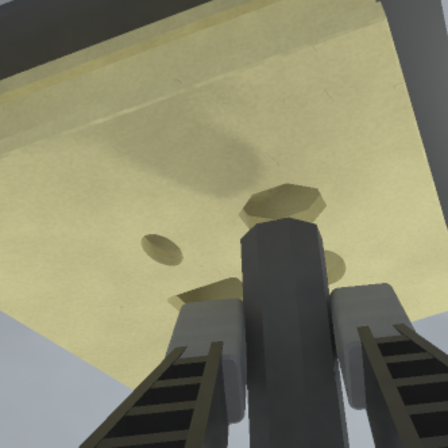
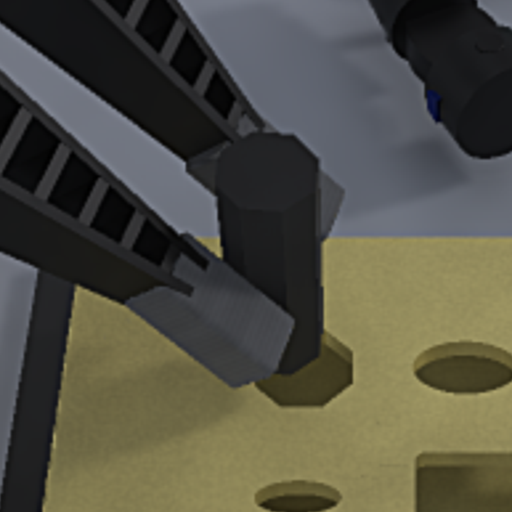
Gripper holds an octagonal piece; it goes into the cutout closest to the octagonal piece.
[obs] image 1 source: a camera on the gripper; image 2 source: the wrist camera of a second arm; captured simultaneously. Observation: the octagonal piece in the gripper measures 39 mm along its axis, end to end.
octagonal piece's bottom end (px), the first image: (281, 238)
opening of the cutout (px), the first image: (283, 210)
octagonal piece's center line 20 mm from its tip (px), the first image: (291, 352)
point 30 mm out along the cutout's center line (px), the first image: (313, 367)
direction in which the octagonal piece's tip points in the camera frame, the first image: [-0.10, -0.78, 0.62]
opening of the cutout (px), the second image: (303, 367)
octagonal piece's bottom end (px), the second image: (278, 337)
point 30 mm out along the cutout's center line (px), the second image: (294, 236)
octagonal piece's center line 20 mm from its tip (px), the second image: (272, 258)
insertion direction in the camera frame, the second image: [-0.02, 0.63, 0.78]
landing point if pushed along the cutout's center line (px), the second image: (280, 369)
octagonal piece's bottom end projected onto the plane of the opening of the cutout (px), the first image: (274, 201)
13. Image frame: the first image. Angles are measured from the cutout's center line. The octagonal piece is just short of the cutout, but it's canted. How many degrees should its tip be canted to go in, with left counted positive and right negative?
+5°
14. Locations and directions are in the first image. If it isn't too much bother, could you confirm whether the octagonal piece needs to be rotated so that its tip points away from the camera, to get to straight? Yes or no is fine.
Yes
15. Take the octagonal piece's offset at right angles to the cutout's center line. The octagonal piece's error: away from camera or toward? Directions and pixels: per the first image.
Toward the camera.
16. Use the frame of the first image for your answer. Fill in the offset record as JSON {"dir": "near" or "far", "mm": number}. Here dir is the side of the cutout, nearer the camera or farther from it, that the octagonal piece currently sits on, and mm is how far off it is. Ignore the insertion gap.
{"dir": "near", "mm": 3.3}
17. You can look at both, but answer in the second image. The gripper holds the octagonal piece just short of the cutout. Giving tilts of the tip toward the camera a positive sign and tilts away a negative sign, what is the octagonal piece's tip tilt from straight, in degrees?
-5°
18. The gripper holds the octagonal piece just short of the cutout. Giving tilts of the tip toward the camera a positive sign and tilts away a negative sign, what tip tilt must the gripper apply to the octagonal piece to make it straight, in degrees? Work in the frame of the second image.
+5°
